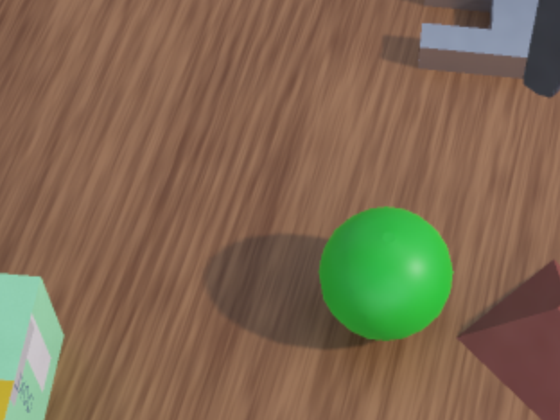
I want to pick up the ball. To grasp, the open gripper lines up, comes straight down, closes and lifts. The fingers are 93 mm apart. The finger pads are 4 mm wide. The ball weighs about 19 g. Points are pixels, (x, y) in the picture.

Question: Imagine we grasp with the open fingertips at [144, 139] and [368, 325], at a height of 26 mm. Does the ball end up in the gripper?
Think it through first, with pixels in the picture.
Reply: Way in: clear.
The fingers overlap it by 2 mm from their tips.
They only catch its edge, so the first finger pushes it aside.
Answer: No.
